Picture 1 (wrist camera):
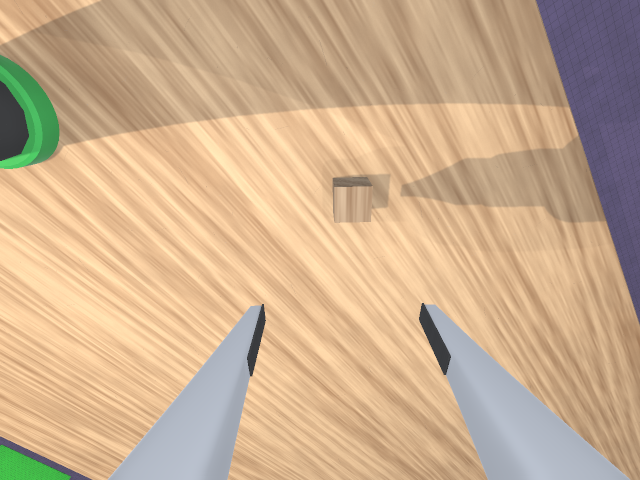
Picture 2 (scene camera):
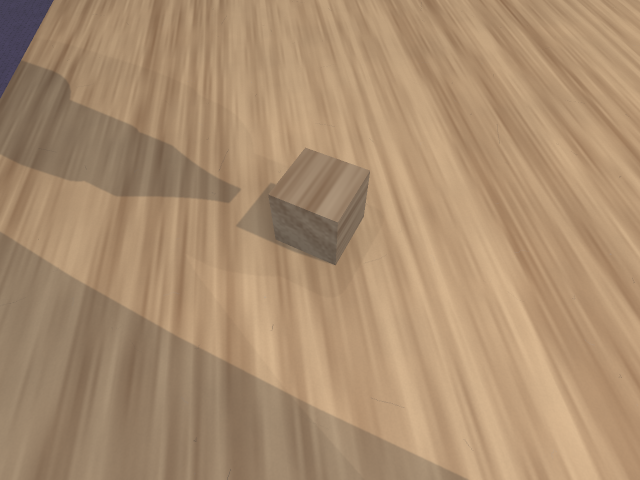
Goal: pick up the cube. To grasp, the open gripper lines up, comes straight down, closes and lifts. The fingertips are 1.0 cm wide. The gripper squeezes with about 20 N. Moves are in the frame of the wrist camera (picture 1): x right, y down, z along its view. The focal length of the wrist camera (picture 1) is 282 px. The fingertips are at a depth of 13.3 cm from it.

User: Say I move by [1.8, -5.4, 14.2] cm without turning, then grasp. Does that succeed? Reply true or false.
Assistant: false
